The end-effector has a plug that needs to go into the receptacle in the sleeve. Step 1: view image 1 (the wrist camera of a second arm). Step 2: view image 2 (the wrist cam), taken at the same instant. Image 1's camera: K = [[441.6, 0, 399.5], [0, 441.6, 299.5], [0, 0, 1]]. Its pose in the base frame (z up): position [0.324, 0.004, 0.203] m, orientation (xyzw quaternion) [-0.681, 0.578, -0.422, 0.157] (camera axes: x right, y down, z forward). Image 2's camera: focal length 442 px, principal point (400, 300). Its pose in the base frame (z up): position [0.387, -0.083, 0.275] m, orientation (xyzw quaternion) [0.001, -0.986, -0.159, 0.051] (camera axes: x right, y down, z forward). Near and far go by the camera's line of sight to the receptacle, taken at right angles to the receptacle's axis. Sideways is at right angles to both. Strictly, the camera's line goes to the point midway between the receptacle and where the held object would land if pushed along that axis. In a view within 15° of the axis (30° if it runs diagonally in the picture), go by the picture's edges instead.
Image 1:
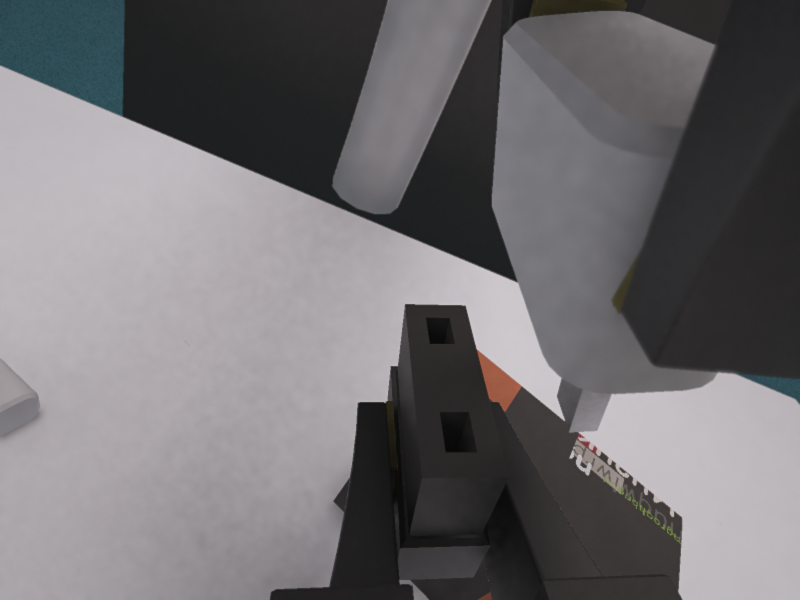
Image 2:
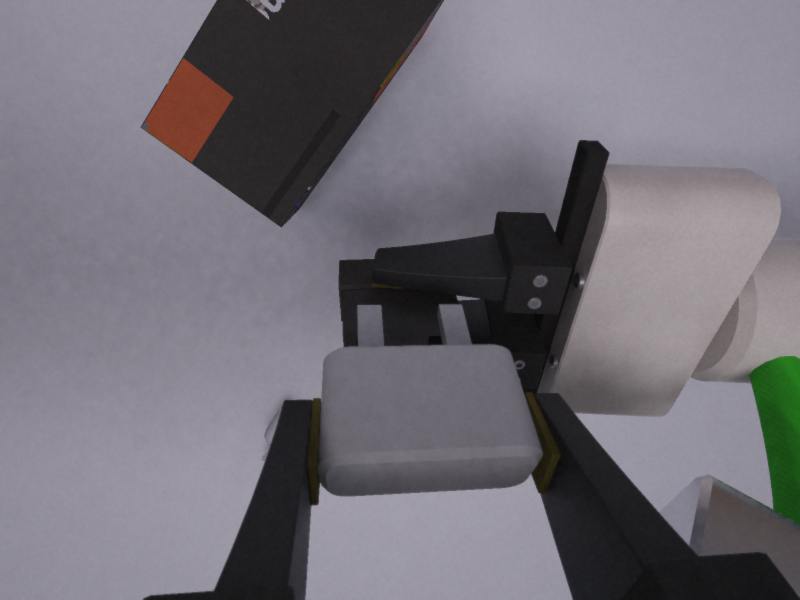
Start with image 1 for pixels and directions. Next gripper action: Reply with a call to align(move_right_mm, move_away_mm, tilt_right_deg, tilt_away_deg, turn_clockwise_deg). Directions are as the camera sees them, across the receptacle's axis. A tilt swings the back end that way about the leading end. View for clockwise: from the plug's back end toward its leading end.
align(-15.8, -7.4, 8, 4, -3)
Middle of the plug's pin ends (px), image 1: (555, 359)
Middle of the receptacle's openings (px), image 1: (447, 375)
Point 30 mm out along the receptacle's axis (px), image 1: (482, 225)
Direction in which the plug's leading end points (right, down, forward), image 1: [0.07, 0.75, 0.66]
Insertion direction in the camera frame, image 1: [-0.08, 0.75, 0.65]
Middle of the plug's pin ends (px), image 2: (409, 308)
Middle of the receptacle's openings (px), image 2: (404, 343)
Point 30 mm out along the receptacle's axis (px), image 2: (415, 424)
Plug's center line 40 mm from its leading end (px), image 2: (427, 447)
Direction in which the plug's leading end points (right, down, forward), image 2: [-0.08, -0.71, 0.70]
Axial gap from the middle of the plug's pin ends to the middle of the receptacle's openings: 5 mm
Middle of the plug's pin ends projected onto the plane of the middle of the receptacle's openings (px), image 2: (407, 297)
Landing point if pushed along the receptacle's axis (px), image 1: (546, 378)

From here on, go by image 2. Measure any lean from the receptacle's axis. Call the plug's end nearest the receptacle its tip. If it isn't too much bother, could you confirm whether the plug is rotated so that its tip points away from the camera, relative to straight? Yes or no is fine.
No

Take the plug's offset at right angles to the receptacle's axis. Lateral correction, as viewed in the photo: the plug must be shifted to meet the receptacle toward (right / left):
Left

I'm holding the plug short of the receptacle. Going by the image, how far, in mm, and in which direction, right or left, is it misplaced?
3 mm, right
